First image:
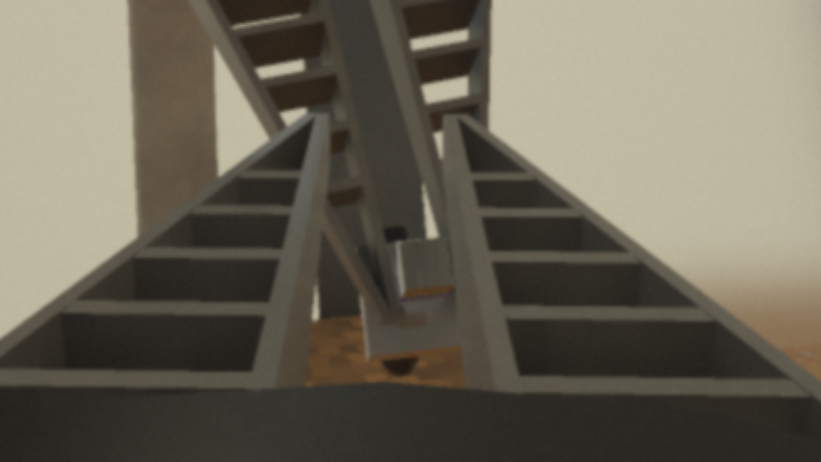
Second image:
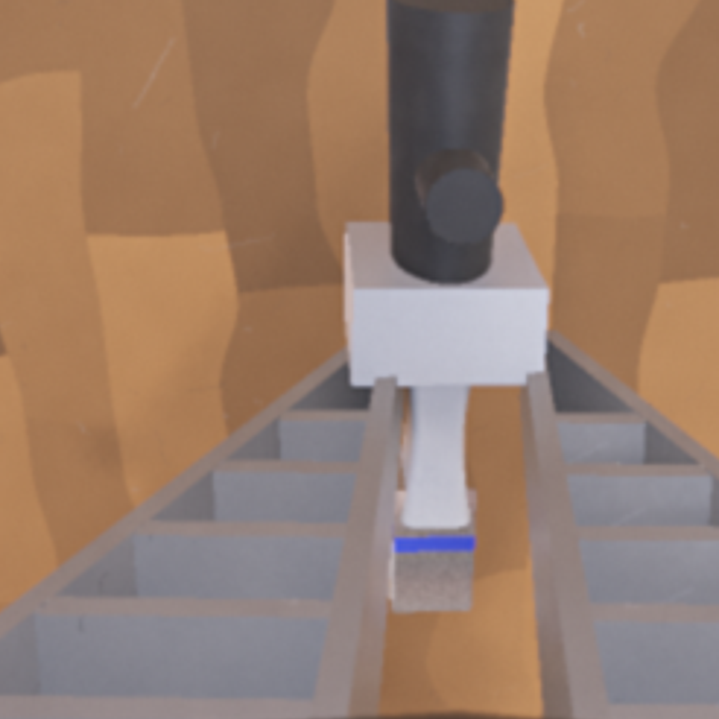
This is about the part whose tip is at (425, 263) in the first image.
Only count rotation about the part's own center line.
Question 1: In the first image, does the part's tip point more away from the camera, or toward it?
toward
